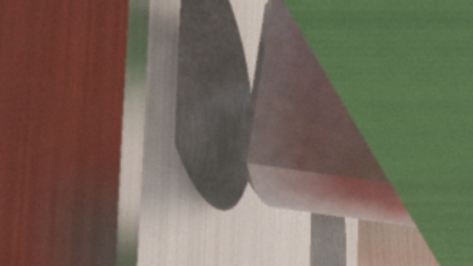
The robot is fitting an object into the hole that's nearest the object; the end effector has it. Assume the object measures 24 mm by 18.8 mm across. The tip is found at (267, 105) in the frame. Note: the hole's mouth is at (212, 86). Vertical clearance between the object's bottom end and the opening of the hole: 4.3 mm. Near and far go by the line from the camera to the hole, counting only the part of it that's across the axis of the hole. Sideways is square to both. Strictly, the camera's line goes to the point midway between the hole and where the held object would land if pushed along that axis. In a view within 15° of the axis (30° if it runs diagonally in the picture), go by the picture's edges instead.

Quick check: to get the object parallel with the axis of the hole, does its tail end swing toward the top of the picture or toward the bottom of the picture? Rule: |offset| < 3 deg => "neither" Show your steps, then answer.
Tip at (267, 105)
10 mm back along its center line: (349, 116)
If it were straight, that would be at (349, 105)
The difference has a component of 11.4 px toward the bottom of the picture
At about 8.87 px/mm, that's 11.4 / 8.87 = 1.3 mm
Its tail end leans asin(1.3 / 10) = 7° that way, so its tip points toward the top of the picture
So: up

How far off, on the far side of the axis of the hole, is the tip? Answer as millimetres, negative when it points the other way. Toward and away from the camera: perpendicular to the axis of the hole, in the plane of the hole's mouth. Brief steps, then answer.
Tip at (267, 105), hole at (212, 86)
Gap along the axis ≈ 4.3 mm
Pushed straight in, it lands at (232, 105)
Its miss has a component of 17.0 px to the far side
Scale that way ≈ 3.01 px/mm
Offset = 17.0 / 3.01 = 5.6 mm
So: 5.6

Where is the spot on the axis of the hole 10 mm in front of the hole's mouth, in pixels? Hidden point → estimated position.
(300, 86)

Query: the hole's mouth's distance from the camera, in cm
9.0 cm

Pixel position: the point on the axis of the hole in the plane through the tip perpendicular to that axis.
(250, 86)

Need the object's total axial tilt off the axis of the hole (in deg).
8
